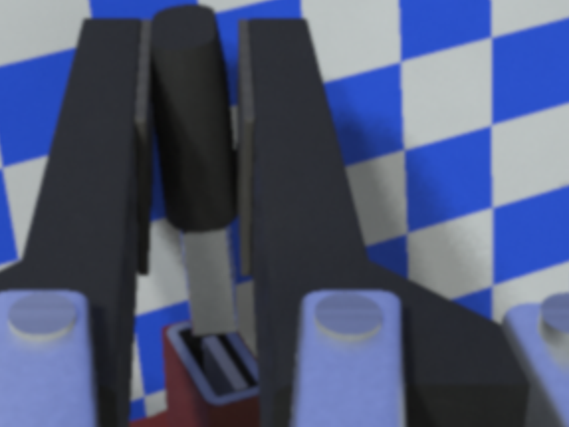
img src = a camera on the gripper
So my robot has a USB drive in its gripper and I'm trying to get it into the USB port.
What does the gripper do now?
Tilt the USB drive's rear end 3 degrees to the right and 4 degrees nearer to the camera, pivoting on its tip. Twist it 20 degrees anticlockwise, as seen from its rear end. Then push it straight in.
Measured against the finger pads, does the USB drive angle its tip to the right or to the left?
Right
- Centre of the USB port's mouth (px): [216, 357]
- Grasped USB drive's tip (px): [214, 303]
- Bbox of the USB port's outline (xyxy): [176, 320, 260, 398]
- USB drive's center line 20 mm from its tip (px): [194, 129]
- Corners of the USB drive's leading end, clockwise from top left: [193, 275], [235, 271], [237, 333], [192, 337]
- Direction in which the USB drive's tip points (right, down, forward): [0.10, 0.92, 0.37]
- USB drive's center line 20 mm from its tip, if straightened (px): [206, 134]
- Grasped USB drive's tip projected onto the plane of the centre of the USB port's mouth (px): [217, 357]
